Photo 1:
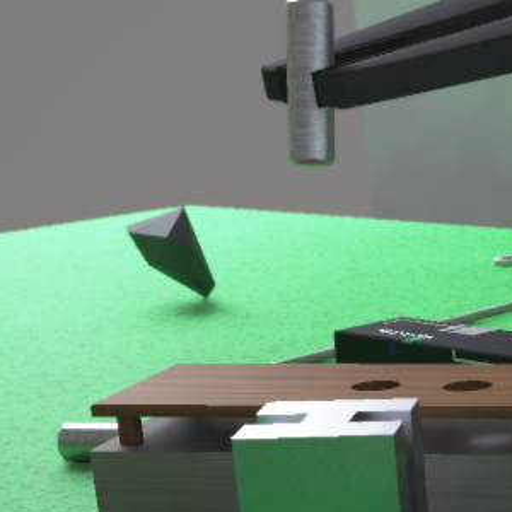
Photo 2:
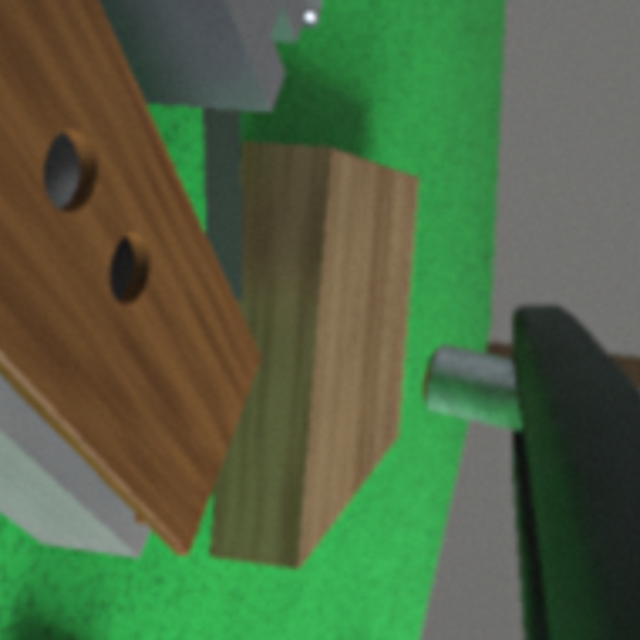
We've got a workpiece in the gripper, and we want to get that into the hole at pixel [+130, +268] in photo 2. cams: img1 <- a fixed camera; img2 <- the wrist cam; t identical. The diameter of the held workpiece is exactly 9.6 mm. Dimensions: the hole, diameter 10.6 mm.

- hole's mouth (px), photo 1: (375, 385)
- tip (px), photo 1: (311, 165)
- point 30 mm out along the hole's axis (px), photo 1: (362, 243)
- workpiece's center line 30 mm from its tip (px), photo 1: (310, 14)
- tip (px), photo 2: (431, 375)
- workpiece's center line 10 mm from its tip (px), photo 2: (496, 390)
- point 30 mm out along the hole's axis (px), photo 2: (326, 287)
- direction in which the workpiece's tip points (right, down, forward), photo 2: [-0.95, -0.17, 0.26]
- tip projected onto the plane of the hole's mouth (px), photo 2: (142, 344)
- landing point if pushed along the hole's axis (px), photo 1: (332, 379)

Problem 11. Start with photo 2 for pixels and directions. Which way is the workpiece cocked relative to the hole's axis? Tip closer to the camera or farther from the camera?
farther

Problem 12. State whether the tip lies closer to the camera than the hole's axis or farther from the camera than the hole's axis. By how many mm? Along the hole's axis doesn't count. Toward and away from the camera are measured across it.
farther, 6.9 mm

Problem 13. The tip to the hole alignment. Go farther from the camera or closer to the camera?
closer

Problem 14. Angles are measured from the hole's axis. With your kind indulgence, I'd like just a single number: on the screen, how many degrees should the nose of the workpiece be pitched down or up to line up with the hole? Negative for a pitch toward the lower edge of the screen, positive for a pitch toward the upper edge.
-7°

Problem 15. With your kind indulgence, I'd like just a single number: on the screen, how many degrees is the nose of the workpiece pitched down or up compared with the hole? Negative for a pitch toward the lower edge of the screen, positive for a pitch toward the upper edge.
+7°

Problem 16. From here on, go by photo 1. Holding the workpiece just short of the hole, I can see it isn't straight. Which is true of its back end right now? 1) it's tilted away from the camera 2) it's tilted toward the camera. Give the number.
1

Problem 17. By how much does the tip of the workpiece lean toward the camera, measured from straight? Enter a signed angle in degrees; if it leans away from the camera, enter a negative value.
8°
